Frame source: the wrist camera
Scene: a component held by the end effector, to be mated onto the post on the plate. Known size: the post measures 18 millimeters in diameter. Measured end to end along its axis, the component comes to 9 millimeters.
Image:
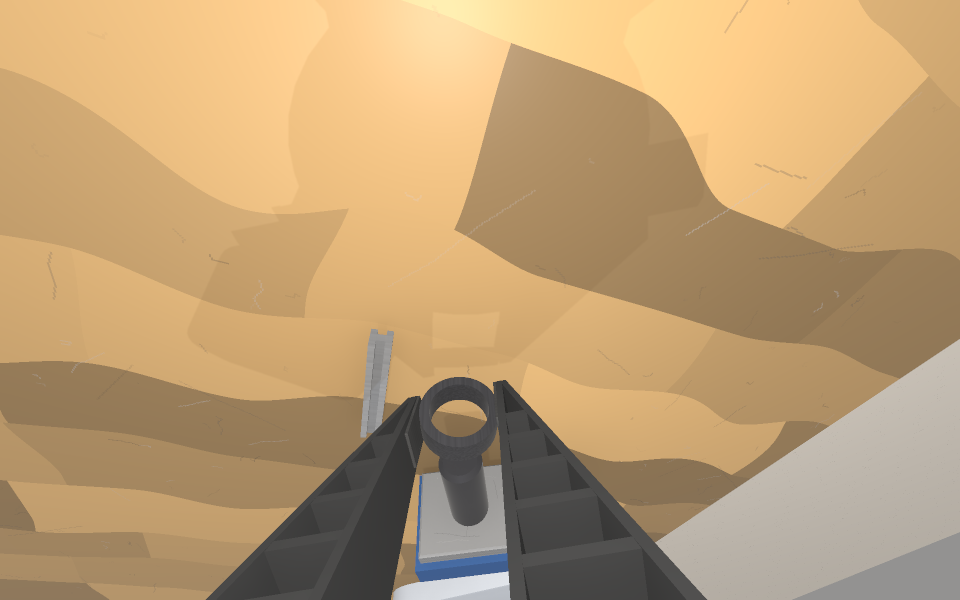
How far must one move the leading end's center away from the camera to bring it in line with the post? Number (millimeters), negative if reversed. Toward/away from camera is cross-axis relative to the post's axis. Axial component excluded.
+4.8
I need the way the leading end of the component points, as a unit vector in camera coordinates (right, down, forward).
[-0.04, 0.75, 0.66]
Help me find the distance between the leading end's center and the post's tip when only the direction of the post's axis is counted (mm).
29.7
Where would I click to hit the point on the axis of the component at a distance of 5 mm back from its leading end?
[459, 416]
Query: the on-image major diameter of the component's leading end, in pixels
76
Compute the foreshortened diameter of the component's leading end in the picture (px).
69
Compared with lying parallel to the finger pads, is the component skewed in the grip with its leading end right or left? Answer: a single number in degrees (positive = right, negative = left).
-12
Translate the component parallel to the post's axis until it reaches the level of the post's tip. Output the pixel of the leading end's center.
[467, 468]
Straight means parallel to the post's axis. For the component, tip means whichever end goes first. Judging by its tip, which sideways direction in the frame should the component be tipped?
Right
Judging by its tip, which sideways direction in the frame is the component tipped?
Left
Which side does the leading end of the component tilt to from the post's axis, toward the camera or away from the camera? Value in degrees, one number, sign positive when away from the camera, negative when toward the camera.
+5
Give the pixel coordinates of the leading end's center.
[459, 424]
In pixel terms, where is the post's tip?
[459, 458]
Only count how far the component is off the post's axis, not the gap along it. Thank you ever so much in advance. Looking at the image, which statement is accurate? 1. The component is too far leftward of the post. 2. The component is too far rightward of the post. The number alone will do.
2
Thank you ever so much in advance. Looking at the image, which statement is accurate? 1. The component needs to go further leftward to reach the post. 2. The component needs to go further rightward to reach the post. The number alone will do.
1
